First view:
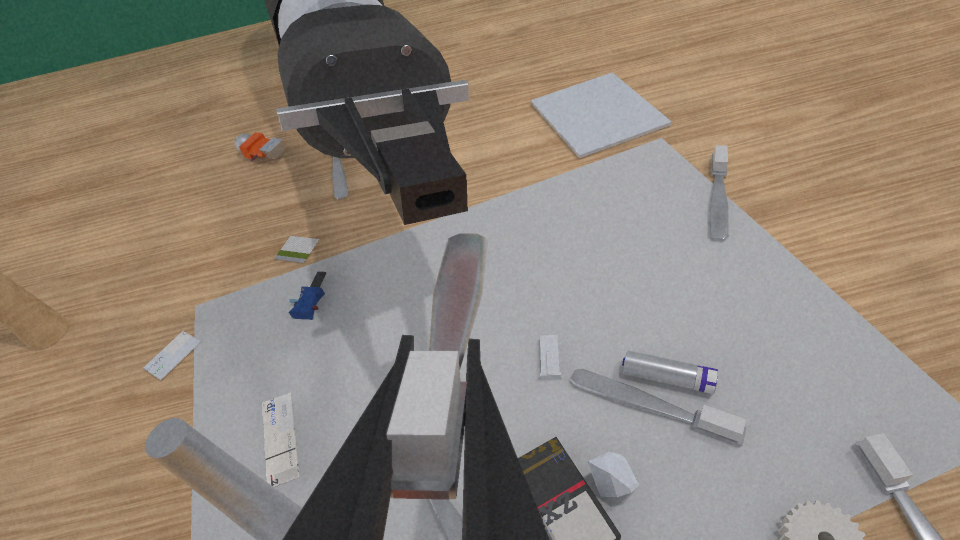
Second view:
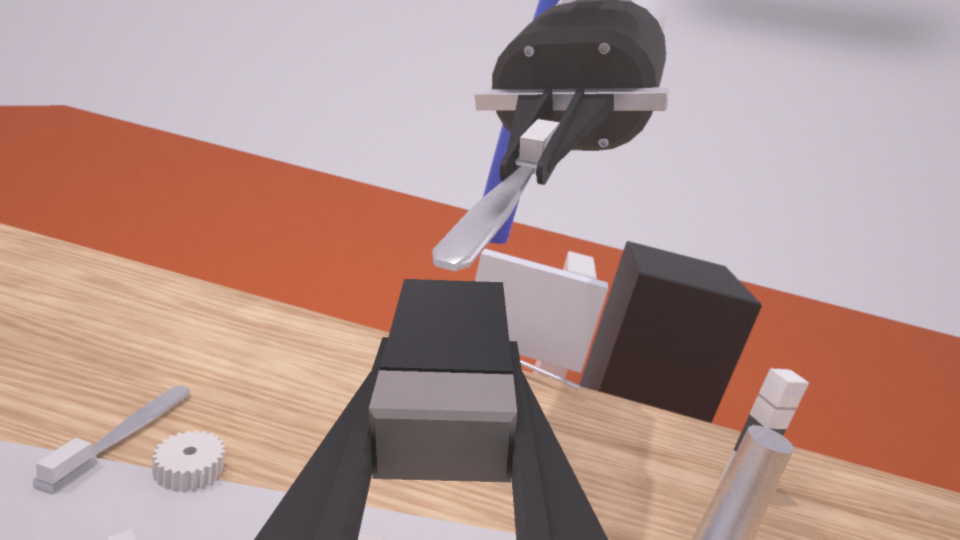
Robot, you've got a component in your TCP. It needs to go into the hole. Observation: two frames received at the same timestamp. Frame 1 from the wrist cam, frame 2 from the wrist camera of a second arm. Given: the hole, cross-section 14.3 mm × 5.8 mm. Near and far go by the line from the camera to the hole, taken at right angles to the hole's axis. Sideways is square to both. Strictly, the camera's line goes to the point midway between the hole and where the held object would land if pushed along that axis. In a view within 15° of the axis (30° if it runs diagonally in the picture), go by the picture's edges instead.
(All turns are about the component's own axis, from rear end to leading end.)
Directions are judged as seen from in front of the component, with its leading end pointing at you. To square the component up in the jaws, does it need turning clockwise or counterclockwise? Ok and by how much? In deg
Counterclockwise, 6.8°
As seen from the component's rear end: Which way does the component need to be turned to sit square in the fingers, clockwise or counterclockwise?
Clockwise
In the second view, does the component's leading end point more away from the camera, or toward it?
Toward
